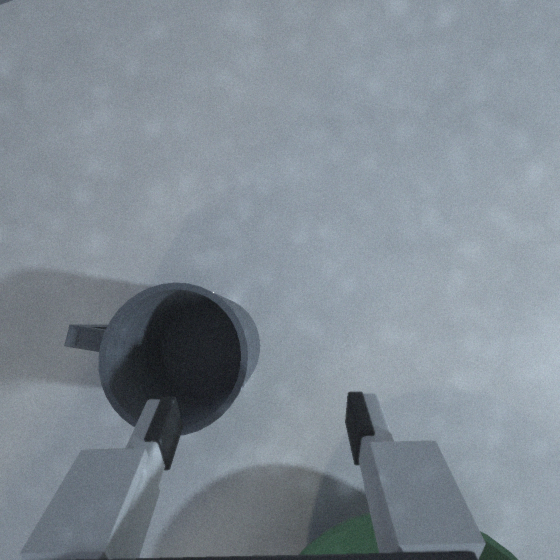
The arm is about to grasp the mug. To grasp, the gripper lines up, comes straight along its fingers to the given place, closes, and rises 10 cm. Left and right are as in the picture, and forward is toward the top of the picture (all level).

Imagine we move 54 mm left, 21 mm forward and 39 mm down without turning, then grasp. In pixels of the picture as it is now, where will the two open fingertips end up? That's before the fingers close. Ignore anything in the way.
[104, 350] and [228, 346]

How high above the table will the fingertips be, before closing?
69 mm

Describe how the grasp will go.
A finger hits the mug on the way in.

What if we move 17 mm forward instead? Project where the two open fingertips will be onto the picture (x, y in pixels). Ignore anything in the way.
[181, 367] and [344, 363]

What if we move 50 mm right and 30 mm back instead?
[307, 494] and [481, 490]

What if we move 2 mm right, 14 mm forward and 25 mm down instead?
[201, 367] and [339, 363]

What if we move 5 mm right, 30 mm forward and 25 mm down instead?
[209, 333] and [345, 329]

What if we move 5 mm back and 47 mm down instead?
[208, 397] and [329, 394]

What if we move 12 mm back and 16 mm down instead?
[190, 429] and [340, 426]

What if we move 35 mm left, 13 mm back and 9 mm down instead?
[103, 436] and [259, 432]

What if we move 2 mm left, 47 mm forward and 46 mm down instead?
[207, 301] and [324, 298]
